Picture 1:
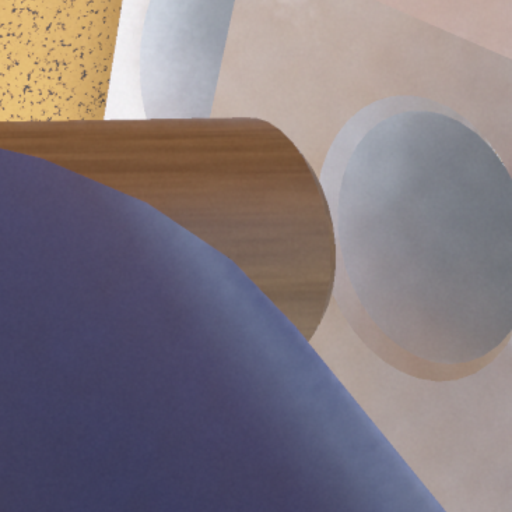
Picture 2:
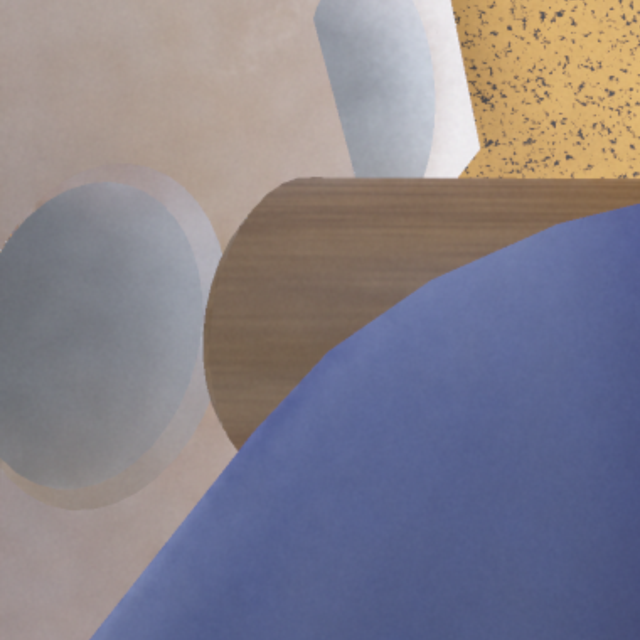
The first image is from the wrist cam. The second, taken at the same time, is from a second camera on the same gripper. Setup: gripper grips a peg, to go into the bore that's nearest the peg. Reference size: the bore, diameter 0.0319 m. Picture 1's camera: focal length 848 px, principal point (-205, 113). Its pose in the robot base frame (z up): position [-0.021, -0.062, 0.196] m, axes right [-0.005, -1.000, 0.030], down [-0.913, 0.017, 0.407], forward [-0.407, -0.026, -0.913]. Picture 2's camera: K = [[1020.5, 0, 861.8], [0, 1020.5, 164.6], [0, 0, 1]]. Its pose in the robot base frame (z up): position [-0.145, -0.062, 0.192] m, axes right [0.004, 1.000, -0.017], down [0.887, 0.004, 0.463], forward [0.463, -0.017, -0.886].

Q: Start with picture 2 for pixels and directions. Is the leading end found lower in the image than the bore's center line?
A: No

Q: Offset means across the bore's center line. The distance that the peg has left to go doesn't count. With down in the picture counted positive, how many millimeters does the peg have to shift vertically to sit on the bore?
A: 1 mm

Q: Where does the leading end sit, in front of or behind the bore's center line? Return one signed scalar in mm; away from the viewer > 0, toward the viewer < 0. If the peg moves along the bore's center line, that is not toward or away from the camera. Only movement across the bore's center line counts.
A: 1

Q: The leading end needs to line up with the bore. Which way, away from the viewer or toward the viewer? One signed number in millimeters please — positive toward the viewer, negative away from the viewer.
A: 1

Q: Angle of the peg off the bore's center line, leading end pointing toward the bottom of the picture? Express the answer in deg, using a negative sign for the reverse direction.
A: 0

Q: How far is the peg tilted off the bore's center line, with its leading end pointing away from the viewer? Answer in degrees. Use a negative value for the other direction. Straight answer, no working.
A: 0

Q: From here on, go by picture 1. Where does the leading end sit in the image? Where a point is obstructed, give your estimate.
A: (266, 237)

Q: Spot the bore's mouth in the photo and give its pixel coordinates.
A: (405, 234)

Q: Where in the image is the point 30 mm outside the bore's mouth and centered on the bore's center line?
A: (173, 239)

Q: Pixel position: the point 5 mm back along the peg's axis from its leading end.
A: (228, 237)

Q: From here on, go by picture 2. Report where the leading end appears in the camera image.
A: (286, 322)

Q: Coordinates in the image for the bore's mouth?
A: (121, 332)

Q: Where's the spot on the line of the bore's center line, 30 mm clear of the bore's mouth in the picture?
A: (401, 334)

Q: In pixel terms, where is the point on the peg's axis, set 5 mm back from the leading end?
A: (333, 323)

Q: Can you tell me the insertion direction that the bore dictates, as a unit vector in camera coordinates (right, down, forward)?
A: [-1.00, 0.00, 0.02]

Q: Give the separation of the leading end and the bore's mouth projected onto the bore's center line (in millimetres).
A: 17

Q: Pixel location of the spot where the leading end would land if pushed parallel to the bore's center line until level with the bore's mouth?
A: (126, 321)

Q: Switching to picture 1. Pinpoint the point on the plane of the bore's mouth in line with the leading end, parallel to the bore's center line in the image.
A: (398, 234)

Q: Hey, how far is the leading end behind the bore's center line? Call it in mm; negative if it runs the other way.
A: 1

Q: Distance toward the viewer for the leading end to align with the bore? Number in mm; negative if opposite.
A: 1
